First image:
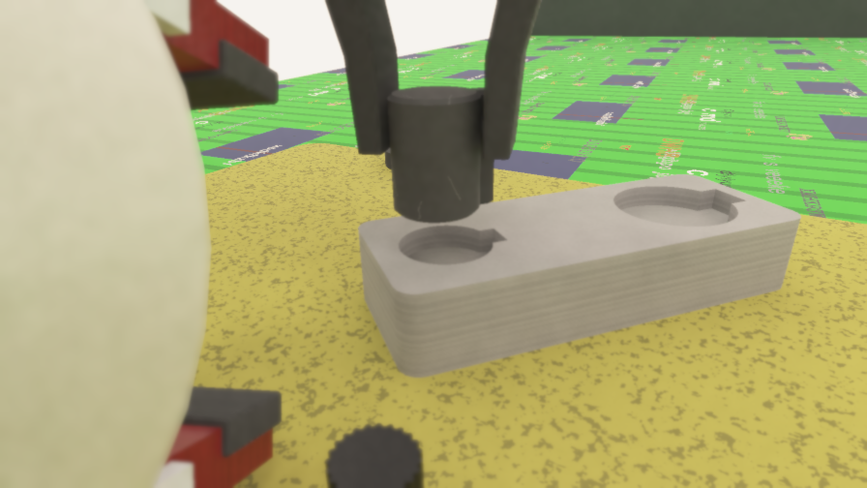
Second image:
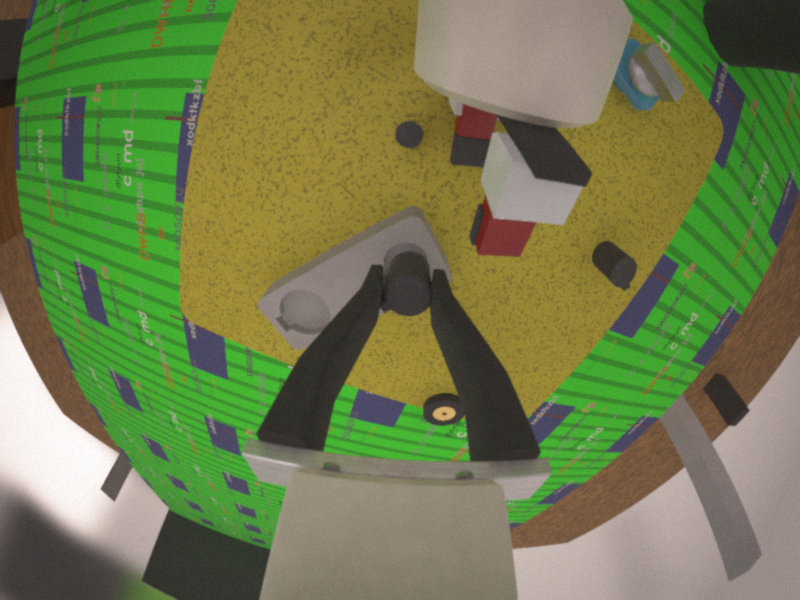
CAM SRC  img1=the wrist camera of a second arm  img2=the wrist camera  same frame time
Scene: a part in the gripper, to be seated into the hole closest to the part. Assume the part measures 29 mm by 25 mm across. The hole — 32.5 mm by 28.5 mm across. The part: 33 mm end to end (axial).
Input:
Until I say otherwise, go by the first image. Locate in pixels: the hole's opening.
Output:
[445, 243]
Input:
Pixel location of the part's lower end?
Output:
[436, 208]
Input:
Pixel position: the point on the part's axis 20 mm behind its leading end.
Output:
[435, 140]
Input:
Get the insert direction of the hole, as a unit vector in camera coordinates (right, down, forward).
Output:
[0.02, 0.91, 0.41]
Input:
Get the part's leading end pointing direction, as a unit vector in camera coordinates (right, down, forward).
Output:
[0.02, 0.91, 0.41]
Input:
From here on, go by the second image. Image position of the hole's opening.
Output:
[405, 263]
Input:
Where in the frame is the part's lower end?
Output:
[409, 269]
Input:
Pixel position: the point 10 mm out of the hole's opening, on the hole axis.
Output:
[405, 270]
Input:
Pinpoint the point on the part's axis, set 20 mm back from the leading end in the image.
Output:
[408, 285]
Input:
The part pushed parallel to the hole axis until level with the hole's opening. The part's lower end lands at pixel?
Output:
[409, 261]
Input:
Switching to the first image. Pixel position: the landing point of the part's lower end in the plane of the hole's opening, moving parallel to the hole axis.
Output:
[437, 244]
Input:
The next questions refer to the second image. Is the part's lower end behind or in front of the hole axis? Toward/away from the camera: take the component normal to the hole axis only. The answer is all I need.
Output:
In front
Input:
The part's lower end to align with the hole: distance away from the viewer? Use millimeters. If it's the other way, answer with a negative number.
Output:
1.3
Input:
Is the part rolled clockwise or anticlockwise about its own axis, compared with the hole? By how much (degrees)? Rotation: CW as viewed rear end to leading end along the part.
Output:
Clockwise, 1°
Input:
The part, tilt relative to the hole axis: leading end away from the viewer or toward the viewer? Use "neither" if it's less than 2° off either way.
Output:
neither
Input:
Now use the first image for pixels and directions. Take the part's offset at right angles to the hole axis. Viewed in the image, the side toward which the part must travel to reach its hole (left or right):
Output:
Right
